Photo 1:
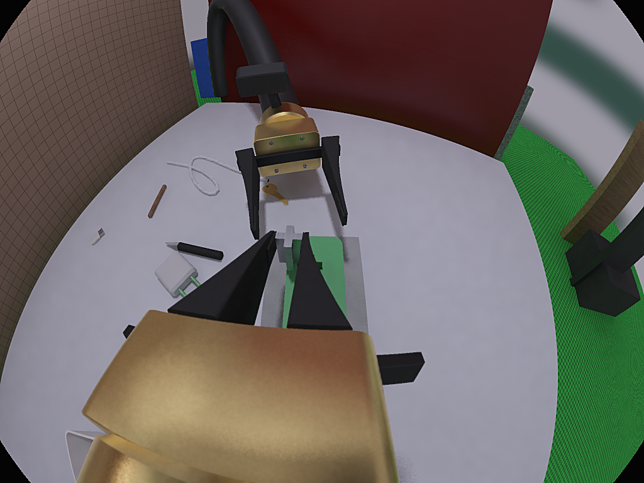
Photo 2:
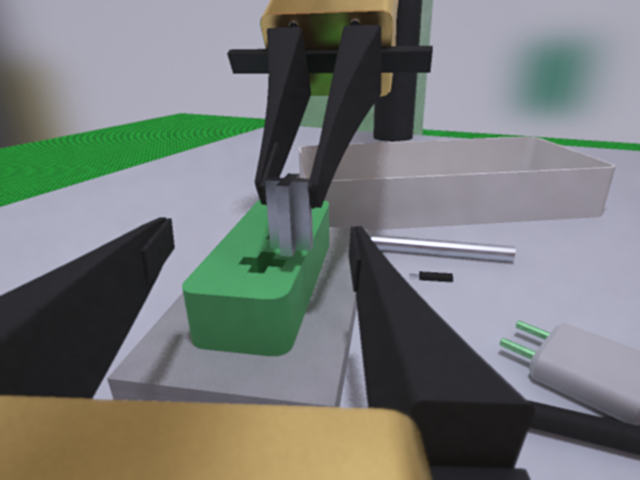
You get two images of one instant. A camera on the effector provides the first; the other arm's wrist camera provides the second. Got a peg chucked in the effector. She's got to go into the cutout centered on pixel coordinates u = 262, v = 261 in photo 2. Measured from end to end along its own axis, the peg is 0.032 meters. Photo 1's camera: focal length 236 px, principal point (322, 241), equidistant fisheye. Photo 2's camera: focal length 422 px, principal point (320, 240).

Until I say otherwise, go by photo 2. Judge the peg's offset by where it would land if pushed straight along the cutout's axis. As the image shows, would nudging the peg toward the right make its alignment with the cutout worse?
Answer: Yes
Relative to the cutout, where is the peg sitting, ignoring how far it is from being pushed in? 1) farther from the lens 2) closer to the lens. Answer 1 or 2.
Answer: 2
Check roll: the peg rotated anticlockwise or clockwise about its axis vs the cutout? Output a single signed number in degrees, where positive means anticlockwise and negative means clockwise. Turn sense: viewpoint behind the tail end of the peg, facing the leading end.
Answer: -2
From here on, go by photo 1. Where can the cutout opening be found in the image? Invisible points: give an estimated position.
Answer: (309, 265)
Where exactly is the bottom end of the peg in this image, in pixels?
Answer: (291, 260)
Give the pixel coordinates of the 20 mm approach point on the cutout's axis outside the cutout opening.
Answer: (309, 252)
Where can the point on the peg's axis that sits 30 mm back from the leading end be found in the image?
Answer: (289, 237)
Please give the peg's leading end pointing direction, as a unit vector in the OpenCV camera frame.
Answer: [-0.05, 0.59, 0.81]
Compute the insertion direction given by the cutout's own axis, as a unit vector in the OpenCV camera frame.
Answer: [-0.05, 0.59, 0.81]
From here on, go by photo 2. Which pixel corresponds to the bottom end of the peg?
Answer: (291, 247)
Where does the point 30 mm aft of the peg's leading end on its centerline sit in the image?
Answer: (288, 184)
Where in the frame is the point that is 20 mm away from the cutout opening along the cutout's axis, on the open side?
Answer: (259, 222)
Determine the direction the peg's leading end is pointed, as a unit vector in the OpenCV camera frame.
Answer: [0.02, 0.91, 0.42]
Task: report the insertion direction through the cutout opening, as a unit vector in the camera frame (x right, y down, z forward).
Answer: [0.02, 0.91, 0.42]
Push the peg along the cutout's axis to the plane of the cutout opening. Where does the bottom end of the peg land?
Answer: (292, 263)
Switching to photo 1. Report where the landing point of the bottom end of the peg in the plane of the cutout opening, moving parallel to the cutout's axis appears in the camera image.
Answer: (292, 265)
